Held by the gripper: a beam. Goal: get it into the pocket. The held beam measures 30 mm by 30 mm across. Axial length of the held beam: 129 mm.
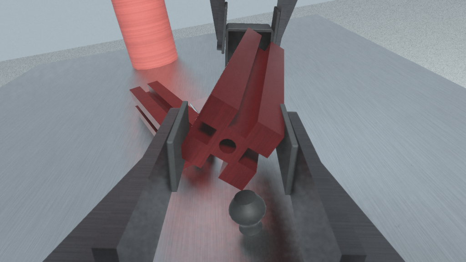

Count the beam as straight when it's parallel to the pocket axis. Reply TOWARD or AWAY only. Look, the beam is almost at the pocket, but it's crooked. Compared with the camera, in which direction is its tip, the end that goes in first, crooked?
AWAY
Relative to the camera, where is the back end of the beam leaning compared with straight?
Toward the camera
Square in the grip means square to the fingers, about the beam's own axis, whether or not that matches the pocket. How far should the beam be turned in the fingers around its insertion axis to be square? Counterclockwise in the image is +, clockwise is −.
28.0°
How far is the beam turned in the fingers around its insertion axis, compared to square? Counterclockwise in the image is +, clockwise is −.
-28.0°
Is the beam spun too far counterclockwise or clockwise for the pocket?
Clockwise
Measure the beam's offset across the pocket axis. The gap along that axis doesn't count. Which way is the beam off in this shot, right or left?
It's off to the right.
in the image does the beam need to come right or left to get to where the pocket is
left
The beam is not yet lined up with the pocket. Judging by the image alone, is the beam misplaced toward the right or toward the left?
Toward the right
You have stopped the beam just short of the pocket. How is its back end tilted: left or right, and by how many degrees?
Left, 8.3°
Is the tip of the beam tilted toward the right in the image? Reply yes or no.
yes
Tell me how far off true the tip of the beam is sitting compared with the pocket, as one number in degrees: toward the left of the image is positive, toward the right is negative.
-8.3°
